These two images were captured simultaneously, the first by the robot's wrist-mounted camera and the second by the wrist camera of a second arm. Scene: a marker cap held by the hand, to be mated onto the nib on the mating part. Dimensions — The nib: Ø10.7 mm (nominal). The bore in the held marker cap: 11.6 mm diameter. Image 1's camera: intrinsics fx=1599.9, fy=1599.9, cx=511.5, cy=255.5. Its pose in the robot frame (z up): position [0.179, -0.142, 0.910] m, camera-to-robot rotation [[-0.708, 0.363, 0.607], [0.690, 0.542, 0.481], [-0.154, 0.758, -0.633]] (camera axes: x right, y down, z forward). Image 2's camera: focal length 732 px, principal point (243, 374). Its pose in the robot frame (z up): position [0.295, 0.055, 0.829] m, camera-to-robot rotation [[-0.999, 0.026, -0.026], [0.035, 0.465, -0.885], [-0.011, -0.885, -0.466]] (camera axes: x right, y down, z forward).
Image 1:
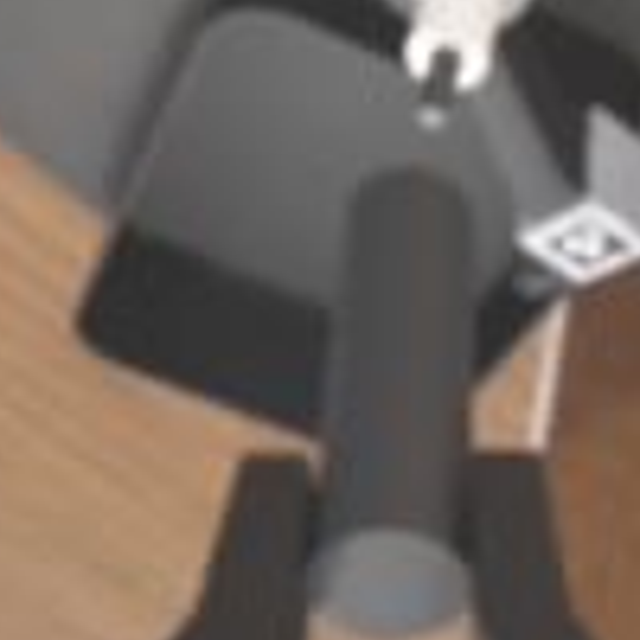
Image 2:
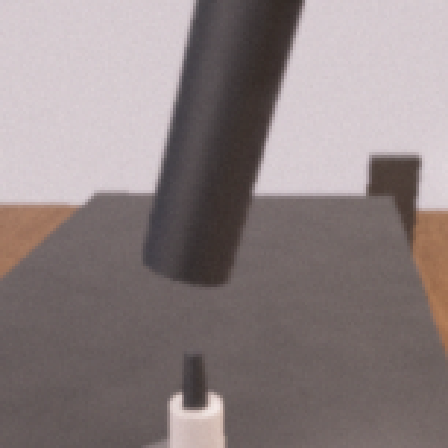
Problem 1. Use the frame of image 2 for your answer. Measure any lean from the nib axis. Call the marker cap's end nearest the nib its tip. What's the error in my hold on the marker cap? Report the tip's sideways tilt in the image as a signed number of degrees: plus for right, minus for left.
-15°
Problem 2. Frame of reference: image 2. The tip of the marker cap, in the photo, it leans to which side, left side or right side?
left
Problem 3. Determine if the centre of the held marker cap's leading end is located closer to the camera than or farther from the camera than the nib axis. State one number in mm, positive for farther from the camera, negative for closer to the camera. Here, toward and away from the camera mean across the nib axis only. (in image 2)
-1.0
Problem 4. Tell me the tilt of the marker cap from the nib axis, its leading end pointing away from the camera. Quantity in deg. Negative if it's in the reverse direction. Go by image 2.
-1
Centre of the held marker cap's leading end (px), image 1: (409, 217)
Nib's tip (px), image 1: (431, 117)
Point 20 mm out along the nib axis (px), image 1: (400, 237)
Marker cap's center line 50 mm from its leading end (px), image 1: (391, 534)
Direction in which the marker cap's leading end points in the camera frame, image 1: [-0.02, -0.62, 0.79]
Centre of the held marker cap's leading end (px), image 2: (185, 269)
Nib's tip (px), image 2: (193, 351)
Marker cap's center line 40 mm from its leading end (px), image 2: (247, 9)
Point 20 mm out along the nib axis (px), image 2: (189, 242)
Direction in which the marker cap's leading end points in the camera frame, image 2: [-0.26, 0.87, 0.41]
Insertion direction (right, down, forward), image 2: [0.00, 0.89, 0.46]
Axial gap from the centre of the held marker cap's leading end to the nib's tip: 15.7 mm
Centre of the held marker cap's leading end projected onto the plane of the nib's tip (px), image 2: (189, 354)
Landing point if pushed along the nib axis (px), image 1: (432, 125)
